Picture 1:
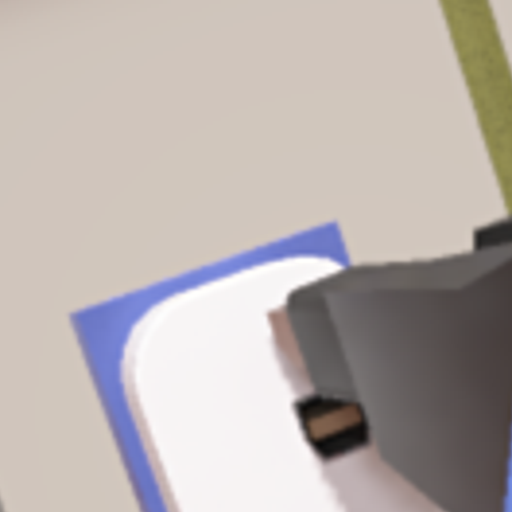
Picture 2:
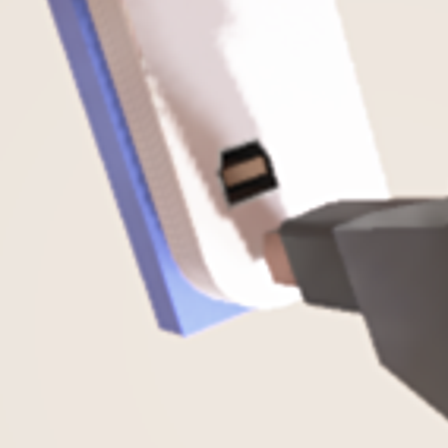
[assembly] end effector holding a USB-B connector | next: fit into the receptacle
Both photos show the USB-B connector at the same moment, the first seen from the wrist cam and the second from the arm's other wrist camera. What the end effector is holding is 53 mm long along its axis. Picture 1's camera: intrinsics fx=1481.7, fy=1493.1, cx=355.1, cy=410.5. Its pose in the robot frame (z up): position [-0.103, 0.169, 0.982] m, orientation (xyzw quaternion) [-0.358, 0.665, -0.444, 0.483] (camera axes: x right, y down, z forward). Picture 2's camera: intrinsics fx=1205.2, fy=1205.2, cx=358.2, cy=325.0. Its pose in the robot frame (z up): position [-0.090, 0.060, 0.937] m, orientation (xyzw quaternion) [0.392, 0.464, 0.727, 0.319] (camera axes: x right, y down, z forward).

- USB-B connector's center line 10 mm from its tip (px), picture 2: (316, 252)
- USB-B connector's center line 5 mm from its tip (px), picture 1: (319, 329)
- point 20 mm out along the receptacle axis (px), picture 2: (311, 169)
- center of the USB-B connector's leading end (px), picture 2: (288, 250)
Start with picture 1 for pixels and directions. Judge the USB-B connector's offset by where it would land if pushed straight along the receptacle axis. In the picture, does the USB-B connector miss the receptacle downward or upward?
It misses upward in the picture.
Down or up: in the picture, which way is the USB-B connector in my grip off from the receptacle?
up
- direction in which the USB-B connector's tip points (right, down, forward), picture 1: [-0.34, -0.07, 0.94]
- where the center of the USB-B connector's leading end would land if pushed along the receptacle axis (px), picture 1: (297, 329)
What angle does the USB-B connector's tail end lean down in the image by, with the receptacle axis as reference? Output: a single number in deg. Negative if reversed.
1
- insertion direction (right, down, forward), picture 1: [-0.28, -0.05, 0.96]
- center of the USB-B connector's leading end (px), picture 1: (305, 329)
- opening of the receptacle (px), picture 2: (247, 171)
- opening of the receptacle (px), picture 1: (336, 421)
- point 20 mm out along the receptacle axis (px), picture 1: (386, 431)
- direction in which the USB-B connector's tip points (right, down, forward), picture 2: [-0.43, -0.08, 0.90]
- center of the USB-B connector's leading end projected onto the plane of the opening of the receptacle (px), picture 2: (276, 249)
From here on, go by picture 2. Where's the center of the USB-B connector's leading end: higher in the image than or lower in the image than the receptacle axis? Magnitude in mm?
10.9 mm lower
